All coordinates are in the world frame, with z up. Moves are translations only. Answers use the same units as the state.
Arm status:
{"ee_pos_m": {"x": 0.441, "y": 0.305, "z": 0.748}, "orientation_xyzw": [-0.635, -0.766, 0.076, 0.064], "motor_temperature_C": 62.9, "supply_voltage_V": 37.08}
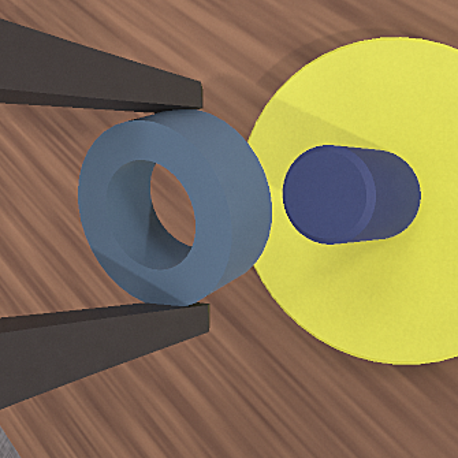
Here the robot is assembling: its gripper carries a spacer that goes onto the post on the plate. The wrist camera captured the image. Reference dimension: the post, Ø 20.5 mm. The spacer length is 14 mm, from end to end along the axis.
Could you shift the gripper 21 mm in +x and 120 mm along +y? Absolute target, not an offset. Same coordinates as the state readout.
{"x": 0.462, "y": 0.425, "z": 0.748}

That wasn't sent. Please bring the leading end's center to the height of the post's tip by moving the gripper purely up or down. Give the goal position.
{"x": 0.441, "y": 0.305, "z": 0.726}
